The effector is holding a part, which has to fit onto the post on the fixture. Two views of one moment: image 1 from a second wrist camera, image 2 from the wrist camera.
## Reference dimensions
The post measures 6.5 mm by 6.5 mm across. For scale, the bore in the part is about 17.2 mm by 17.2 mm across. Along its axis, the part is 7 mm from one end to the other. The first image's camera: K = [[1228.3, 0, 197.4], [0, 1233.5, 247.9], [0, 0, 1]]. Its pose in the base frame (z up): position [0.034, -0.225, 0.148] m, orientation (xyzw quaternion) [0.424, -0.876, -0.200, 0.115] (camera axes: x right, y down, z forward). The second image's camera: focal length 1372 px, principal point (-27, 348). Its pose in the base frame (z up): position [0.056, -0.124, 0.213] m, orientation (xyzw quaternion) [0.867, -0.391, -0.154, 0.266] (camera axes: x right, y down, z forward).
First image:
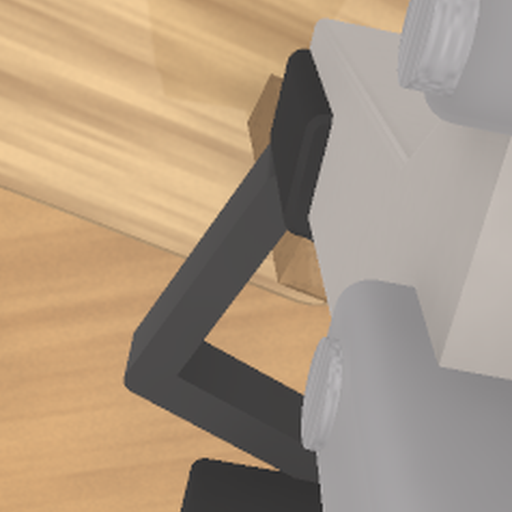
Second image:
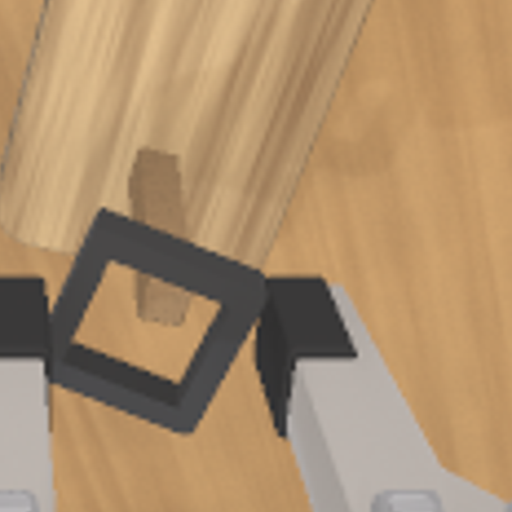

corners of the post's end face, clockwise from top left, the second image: (153, 287), (190, 295), (178, 325), (142, 317)
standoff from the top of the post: 2.2 mm
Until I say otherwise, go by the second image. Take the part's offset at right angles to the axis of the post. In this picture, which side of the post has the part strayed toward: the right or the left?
It has strayed toward the left.
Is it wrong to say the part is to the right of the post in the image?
Yes
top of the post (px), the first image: (327, 269)
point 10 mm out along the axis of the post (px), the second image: (170, 348)
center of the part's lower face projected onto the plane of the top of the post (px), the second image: (146, 303)
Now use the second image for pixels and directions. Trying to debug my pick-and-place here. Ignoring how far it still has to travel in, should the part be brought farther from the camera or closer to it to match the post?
Farther
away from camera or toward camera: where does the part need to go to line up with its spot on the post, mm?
away from camera, 0.8 mm
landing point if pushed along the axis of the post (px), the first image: (315, 295)
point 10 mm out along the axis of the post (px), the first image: (343, 327)
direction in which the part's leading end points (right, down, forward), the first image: [0.08, -0.51, 0.86]
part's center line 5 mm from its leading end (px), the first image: (318, 341)
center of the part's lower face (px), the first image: (318, 308)
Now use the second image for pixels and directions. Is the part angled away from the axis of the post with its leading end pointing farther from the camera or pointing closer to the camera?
farther
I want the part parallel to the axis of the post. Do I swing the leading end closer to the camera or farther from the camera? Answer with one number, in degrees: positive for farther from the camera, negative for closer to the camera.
-6
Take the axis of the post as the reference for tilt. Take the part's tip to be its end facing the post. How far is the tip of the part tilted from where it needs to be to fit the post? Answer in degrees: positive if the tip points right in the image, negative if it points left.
+4°
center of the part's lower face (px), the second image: (147, 312)
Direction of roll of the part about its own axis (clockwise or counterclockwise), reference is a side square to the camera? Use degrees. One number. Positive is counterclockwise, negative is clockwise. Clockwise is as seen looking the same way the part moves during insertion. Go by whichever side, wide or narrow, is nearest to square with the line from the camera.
-19
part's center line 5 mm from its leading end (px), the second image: (145, 329)
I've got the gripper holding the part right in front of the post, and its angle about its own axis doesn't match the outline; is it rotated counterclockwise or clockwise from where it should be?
It's rotated 7° clockwise from where it should be.
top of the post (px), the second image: (166, 306)
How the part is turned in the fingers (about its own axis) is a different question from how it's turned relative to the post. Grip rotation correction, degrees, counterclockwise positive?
+20°
